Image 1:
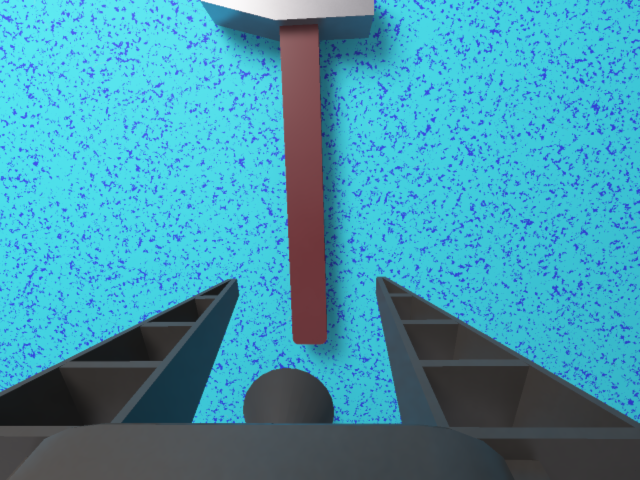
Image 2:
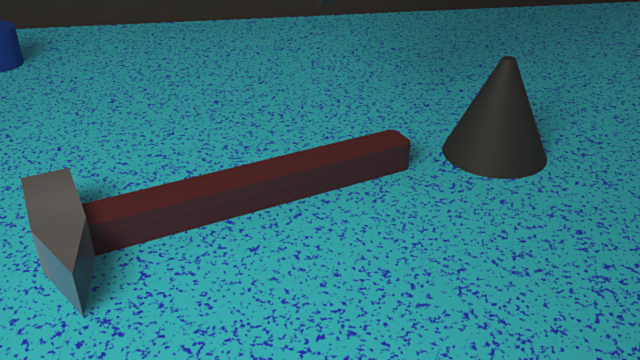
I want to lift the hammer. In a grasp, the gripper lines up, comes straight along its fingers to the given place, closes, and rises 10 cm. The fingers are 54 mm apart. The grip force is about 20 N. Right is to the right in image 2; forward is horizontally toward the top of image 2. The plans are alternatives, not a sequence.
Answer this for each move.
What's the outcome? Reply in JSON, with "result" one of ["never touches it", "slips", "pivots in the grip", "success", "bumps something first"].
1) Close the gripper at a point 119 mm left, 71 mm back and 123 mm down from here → {"result": "success"}
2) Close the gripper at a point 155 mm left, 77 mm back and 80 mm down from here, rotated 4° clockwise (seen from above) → {"result": "never touches it"}
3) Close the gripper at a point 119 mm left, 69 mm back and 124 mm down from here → {"result": "success"}
